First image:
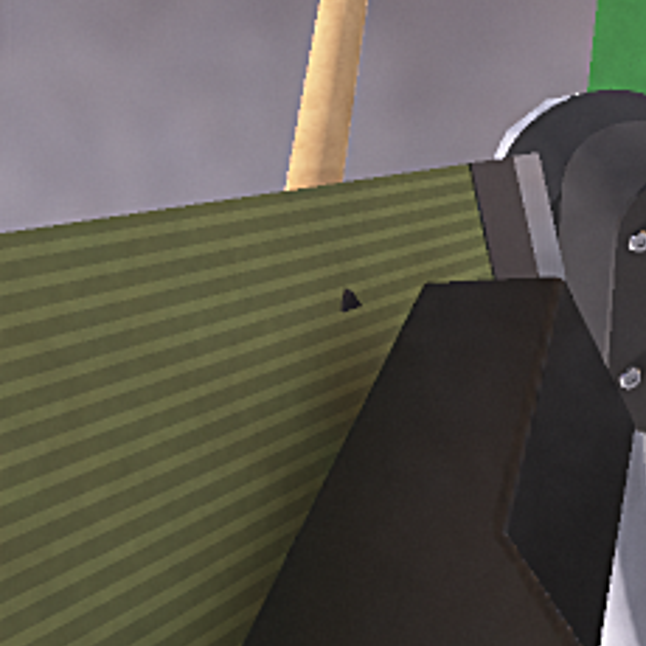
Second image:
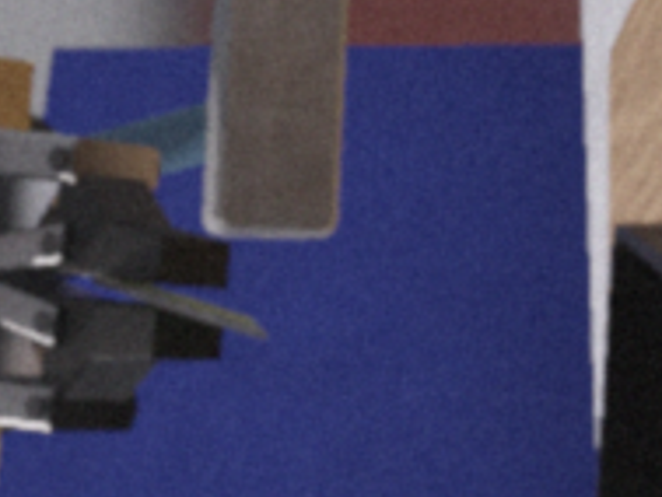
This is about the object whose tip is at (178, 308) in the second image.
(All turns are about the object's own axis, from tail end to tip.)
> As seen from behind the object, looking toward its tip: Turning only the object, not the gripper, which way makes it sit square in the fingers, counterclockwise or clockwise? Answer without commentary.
Clockwise
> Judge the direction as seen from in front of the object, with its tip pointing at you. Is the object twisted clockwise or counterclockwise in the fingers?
Clockwise
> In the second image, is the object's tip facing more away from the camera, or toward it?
Toward
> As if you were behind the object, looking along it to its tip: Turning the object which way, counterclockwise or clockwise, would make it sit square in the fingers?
Clockwise
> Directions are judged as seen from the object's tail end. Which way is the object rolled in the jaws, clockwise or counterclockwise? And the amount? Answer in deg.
Counterclockwise, 13 degrees
